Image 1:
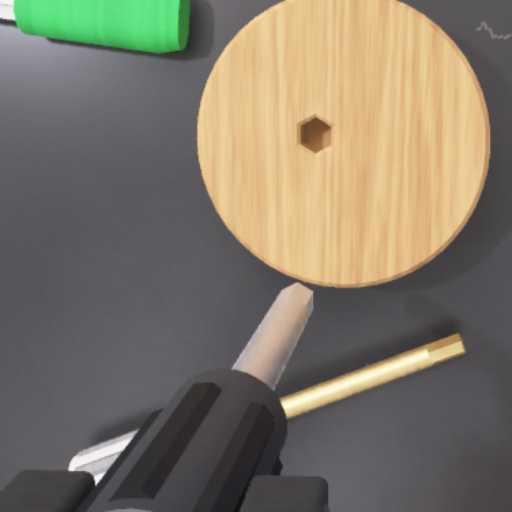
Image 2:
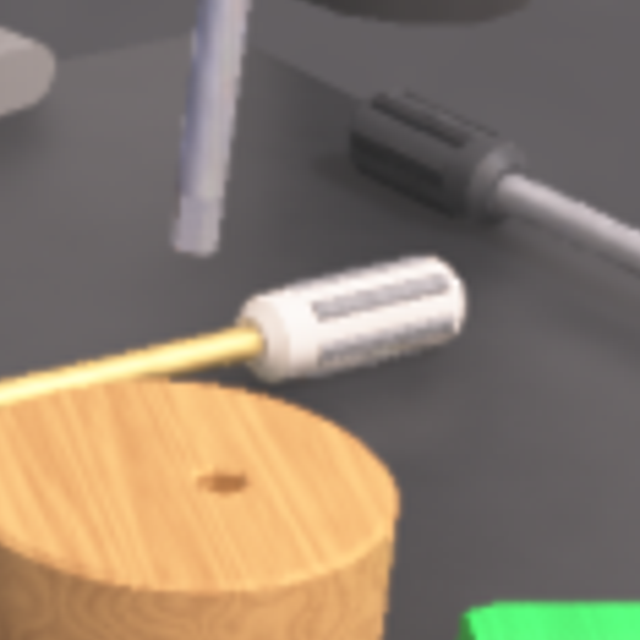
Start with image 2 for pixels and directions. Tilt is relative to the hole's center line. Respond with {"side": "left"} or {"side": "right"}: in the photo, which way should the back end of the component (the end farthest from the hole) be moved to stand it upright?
{"side": "left"}

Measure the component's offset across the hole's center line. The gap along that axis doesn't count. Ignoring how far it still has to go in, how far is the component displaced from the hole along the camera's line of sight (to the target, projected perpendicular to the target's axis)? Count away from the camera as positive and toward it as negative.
+33.5 mm

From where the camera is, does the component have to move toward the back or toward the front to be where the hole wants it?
front

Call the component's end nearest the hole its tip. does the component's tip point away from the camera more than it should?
no

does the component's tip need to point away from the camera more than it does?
yes

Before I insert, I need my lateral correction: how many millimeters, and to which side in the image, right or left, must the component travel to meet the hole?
7.8 mm, right

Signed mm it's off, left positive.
7.8 mm

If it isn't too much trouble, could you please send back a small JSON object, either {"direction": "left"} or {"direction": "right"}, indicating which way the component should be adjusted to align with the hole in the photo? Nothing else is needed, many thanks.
{"direction": "right"}
